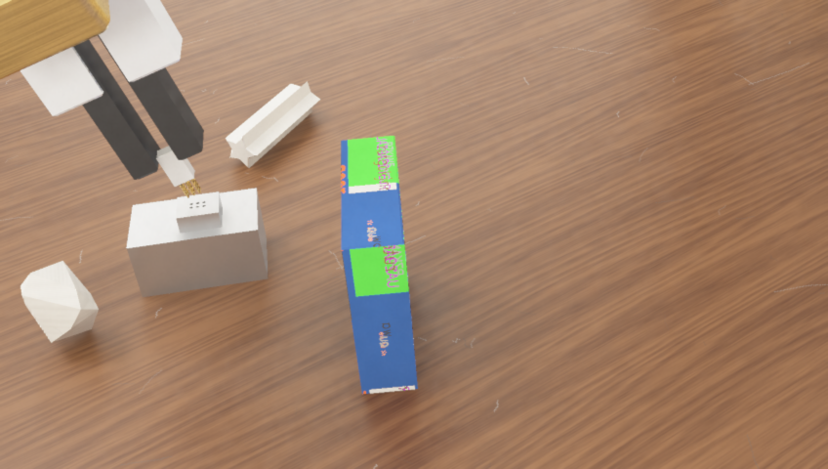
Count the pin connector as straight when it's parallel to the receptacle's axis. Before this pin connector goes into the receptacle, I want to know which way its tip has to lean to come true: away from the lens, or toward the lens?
Away from the lens
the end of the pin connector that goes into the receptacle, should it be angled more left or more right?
left
